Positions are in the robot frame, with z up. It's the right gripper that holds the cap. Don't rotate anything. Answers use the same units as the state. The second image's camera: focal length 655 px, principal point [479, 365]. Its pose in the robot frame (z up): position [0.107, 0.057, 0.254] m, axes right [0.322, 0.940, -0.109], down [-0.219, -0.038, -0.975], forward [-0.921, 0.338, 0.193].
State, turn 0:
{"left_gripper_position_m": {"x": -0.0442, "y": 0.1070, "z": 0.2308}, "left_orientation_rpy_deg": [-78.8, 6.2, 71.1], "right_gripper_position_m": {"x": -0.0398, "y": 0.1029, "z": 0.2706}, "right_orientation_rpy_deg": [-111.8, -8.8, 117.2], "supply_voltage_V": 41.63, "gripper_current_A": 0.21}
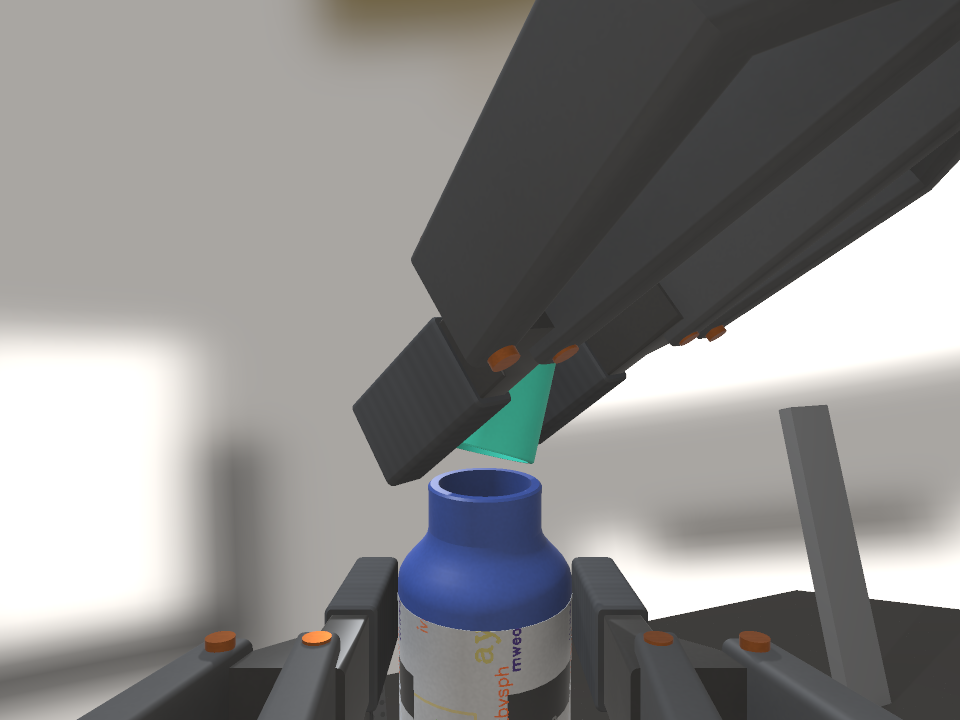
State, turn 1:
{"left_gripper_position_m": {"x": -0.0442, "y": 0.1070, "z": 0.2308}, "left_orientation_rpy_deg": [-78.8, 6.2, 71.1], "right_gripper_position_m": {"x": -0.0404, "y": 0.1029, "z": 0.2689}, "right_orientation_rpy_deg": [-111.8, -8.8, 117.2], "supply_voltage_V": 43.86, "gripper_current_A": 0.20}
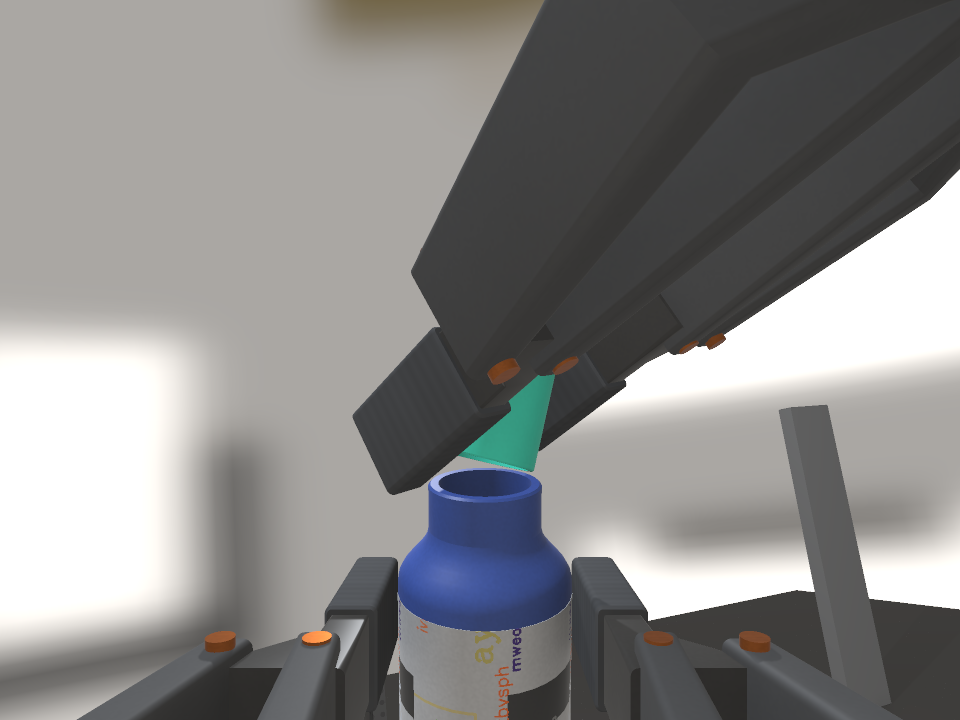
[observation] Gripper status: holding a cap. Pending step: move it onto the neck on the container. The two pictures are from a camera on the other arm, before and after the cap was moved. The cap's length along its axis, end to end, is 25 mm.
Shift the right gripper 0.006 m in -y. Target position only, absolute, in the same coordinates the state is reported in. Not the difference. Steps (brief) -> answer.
Now at {"x": -0.0404, "y": 0.1029, "z": 0.2689}
Move by {"x": 0.0000, "y": -0.0060, "z": 0.0000}
x: -0.0404 + 0.0000 = -0.0404
y: 0.1029 - 0.0060 = 0.0969
z: 0.2689 + 0.0000 = 0.2689
=> {"x": -0.0404, "y": 0.0969, "z": 0.2689}
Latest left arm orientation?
[-78.8, 6.2, 71.1]
